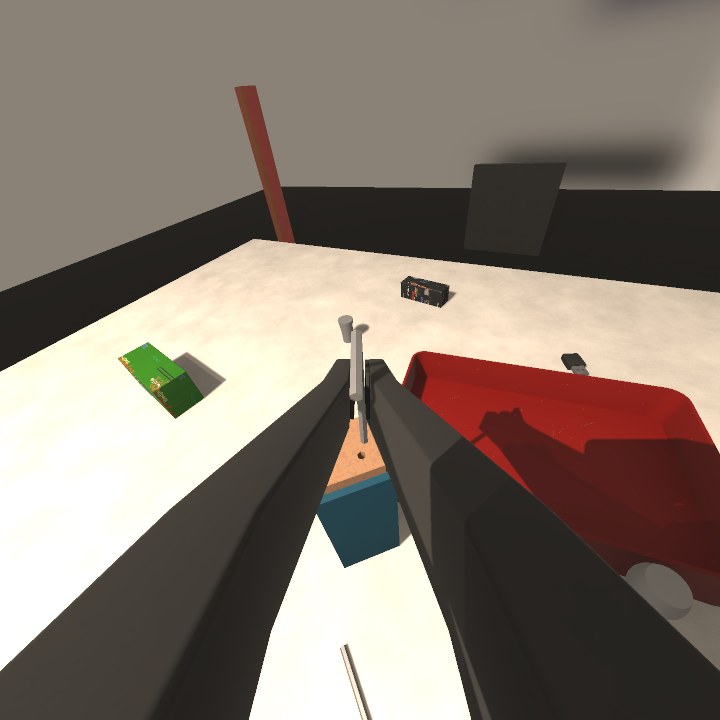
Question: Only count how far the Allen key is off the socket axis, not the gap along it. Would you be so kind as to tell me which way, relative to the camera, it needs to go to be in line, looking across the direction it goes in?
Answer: Toward the camera
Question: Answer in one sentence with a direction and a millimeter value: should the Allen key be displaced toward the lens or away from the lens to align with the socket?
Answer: It should be displaced 1.5 mm toward the lens.
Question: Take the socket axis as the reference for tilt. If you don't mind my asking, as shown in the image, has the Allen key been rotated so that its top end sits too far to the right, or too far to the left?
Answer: Its top end sits 3° too far to the right.
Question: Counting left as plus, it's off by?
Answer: -2.5 mm
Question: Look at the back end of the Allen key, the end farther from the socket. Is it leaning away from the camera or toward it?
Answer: Toward it
